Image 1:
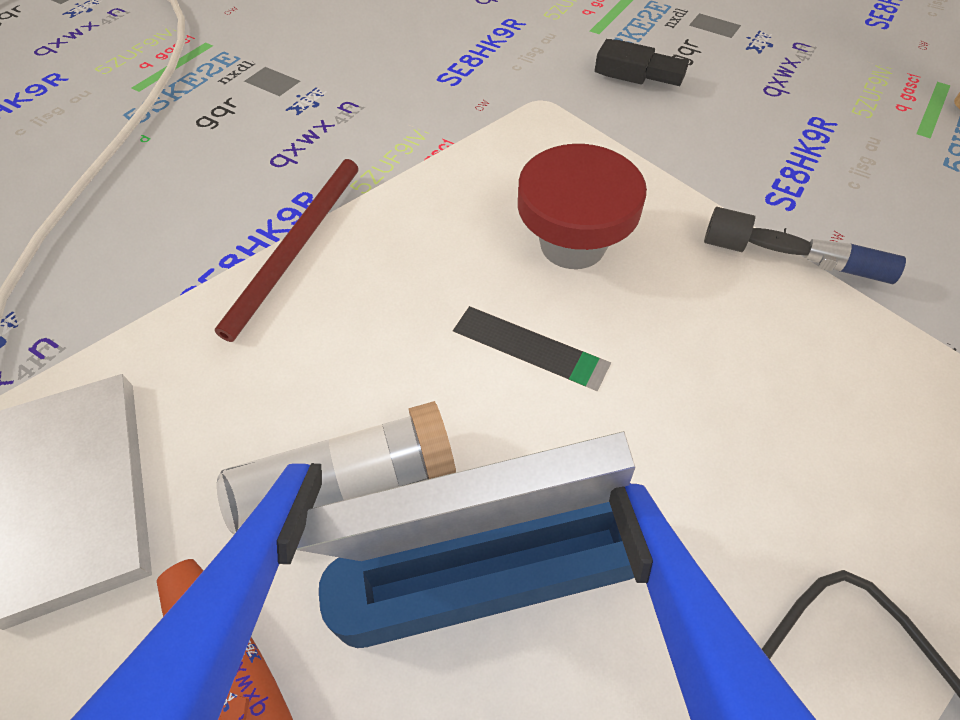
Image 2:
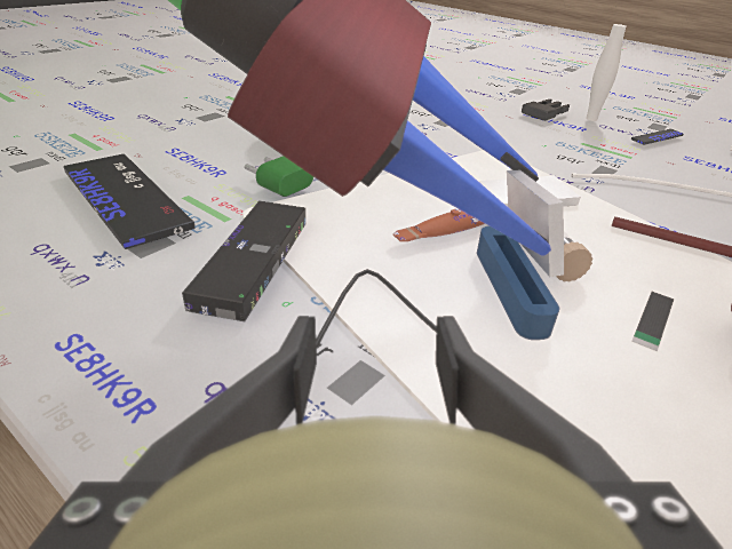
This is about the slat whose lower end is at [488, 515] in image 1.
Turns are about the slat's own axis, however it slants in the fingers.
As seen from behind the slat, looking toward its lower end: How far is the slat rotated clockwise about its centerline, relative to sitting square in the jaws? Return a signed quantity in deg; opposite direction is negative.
-15
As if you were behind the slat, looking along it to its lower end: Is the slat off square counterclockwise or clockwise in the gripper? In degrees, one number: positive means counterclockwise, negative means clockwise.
+15
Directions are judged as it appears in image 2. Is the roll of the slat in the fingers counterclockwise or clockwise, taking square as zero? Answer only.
Counterclockwise
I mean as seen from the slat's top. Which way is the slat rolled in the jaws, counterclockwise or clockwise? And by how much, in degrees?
Counterclockwise, 15 degrees
